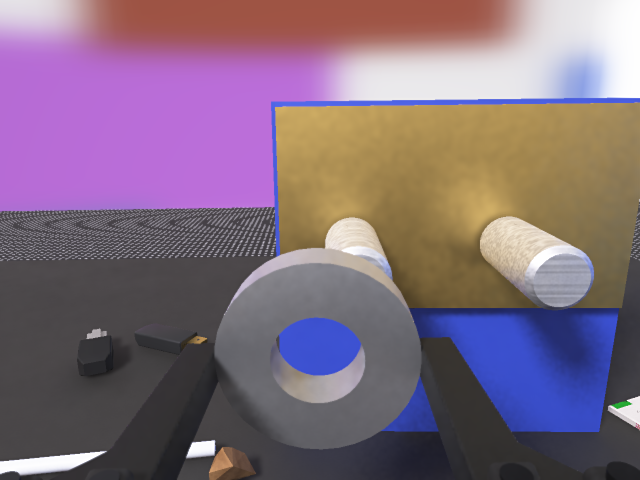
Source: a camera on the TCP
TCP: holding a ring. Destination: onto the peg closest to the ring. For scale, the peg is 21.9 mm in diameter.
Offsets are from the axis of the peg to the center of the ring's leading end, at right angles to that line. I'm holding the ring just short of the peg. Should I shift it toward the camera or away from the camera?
I should shift it toward the camera.

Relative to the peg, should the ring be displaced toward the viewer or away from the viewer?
Toward the viewer

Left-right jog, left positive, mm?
-12.5 mm
